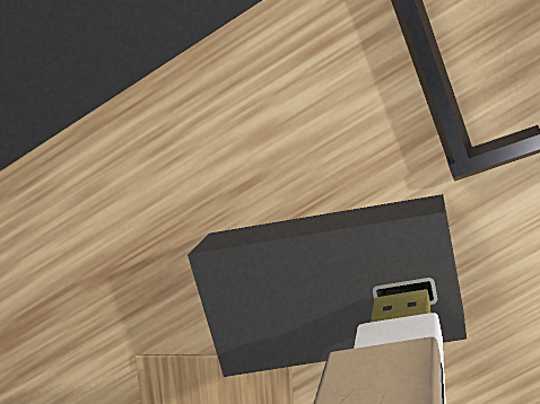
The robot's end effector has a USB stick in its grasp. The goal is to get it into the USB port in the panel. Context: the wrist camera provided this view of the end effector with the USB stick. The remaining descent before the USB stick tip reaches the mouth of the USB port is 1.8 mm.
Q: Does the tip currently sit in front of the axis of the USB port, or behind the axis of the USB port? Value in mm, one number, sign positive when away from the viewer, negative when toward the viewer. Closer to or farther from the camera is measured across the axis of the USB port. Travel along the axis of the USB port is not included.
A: +0.8
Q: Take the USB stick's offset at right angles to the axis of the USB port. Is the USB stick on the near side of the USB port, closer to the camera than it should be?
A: No
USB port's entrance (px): [405, 295]
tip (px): [402, 301]
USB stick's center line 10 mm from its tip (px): [400, 326]
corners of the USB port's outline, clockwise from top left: [375, 289], [430, 280], [434, 300], [380, 309]
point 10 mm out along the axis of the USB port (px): [403, 316]
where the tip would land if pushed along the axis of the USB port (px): [402, 298]
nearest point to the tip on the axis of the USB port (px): [404, 298]
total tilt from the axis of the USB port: 4°
